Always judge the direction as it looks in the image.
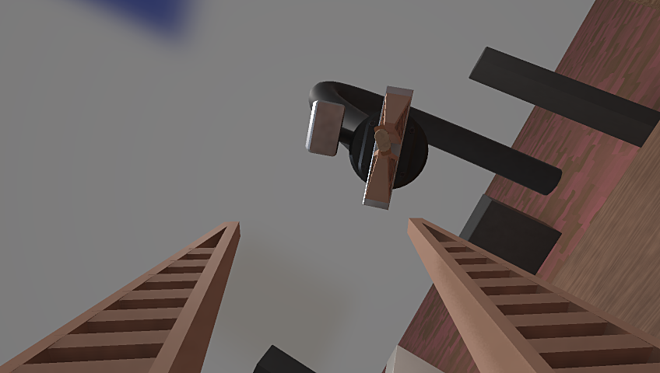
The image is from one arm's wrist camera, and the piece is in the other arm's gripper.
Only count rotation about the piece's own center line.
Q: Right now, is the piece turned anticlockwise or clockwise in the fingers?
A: Anticlockwise
